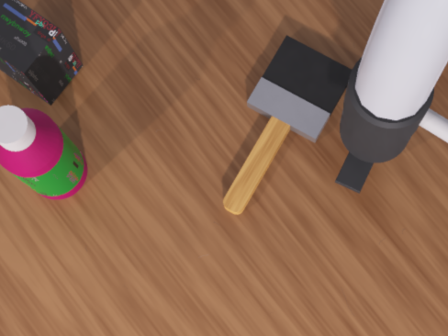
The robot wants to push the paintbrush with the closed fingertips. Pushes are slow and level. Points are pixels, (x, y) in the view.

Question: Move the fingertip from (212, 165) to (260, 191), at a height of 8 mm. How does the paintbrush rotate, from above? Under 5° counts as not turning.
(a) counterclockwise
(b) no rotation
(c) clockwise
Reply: a
